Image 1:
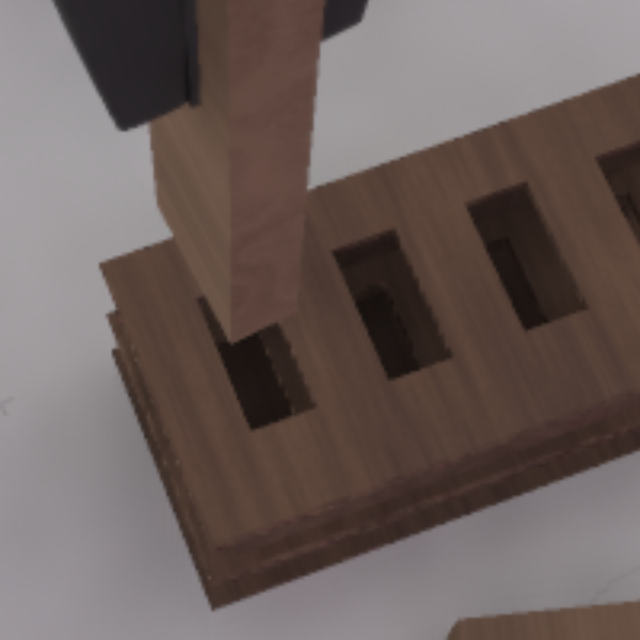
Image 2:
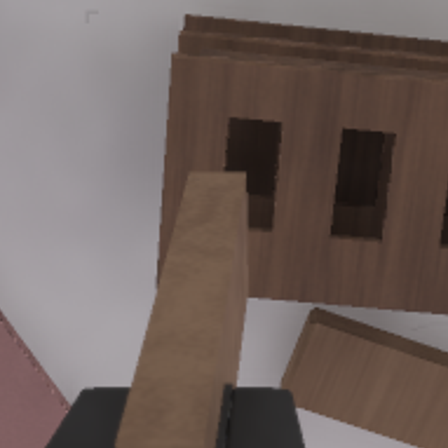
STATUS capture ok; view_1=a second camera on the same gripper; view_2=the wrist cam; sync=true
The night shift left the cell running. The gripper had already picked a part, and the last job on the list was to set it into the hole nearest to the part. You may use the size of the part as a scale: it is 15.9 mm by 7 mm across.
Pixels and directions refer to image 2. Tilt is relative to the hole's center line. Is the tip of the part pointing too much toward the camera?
Yes
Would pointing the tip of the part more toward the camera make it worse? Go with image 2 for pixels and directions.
Yes
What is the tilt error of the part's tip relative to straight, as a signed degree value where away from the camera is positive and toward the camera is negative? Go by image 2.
-2°
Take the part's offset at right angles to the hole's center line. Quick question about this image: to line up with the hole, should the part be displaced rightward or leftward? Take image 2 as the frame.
It should be displaced rightward.
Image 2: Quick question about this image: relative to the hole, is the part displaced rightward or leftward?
It's displaced leftward.
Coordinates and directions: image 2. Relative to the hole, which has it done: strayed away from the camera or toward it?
toward
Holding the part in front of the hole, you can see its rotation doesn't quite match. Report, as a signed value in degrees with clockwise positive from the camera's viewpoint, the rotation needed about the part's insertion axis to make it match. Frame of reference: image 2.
+6 degrees
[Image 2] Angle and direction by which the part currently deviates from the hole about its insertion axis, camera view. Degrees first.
6° counterclockwise
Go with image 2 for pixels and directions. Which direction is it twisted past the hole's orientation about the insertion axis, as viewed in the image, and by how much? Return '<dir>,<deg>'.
counterclockwise,6
